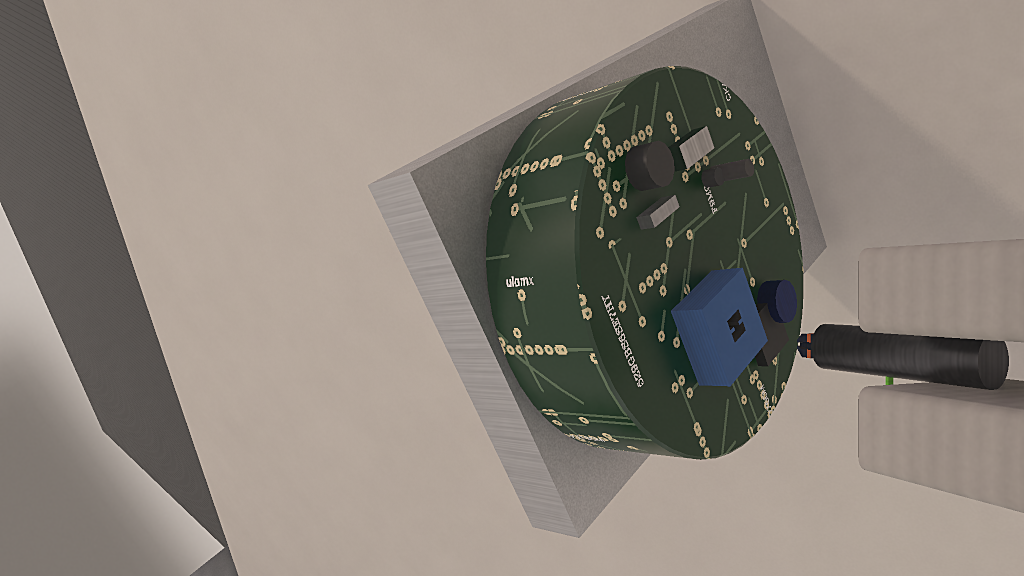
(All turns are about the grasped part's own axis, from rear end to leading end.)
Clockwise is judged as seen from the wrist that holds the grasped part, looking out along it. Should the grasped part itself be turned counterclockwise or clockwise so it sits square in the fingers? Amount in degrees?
0°
